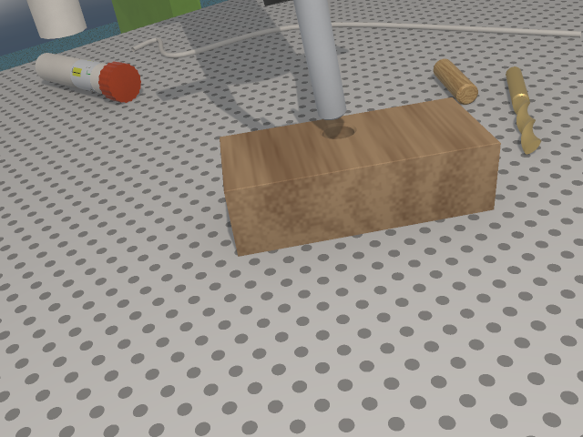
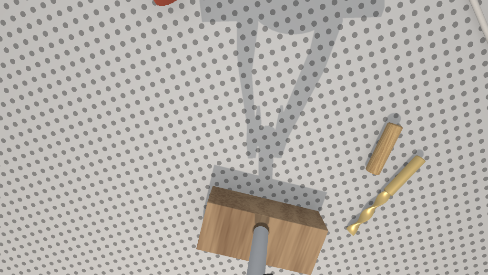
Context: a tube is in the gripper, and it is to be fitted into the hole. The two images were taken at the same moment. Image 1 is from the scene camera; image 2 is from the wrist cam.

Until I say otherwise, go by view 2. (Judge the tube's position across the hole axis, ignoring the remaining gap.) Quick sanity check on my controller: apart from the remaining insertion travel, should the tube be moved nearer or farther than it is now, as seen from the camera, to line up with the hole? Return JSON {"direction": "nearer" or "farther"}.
{"direction": "farther"}

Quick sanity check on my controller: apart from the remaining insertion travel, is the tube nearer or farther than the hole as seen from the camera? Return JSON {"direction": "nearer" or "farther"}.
{"direction": "nearer"}

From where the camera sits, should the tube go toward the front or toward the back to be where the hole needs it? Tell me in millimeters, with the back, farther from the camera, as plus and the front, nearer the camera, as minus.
+4.0 mm

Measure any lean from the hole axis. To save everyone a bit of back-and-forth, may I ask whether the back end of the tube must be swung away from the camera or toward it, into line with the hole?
Toward

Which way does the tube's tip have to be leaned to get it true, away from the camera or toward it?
Away

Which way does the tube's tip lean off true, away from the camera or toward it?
Toward

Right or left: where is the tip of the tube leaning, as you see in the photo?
right

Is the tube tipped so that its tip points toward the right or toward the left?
Its tip points toward the right.

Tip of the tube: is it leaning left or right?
Right.
